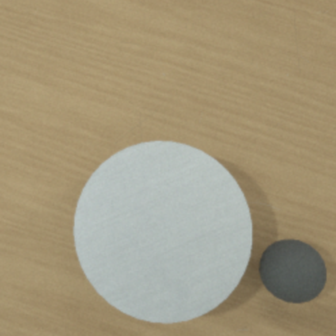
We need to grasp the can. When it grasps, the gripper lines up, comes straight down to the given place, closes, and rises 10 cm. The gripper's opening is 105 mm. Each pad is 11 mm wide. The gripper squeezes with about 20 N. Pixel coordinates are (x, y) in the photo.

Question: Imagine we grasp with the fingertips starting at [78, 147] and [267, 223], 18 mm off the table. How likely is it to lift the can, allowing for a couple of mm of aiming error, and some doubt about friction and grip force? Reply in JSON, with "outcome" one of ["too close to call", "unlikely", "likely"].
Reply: {"outcome": "too close to call"}
